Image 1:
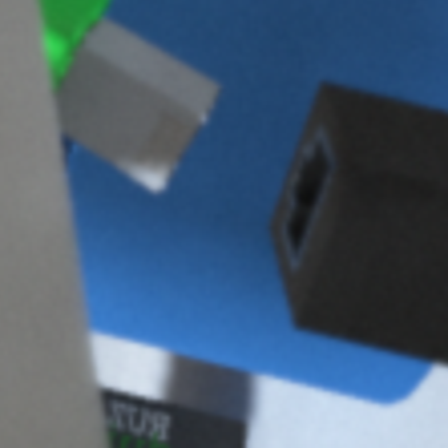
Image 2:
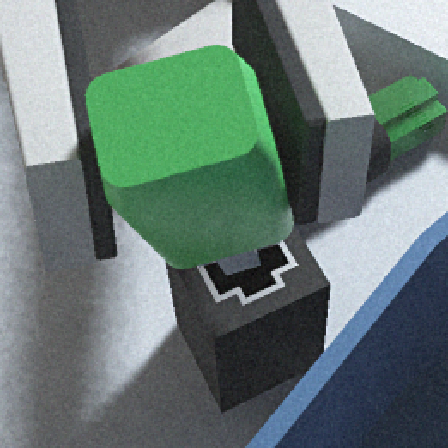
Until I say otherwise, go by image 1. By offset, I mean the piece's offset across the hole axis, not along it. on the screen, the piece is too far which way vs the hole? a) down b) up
b

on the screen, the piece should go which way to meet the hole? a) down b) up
a

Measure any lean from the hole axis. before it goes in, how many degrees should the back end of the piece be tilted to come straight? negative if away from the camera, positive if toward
+8°

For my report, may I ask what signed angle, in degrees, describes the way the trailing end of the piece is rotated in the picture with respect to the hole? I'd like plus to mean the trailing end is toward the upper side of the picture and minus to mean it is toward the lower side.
+18°

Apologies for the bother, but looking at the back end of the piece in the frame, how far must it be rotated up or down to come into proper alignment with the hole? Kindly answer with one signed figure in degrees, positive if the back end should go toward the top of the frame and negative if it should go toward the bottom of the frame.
-18°

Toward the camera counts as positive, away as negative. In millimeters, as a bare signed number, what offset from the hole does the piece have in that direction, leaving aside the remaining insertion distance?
-0.8

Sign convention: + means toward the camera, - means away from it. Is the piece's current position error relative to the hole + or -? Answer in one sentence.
The error is -.

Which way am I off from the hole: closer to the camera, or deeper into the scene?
Deeper into the scene.
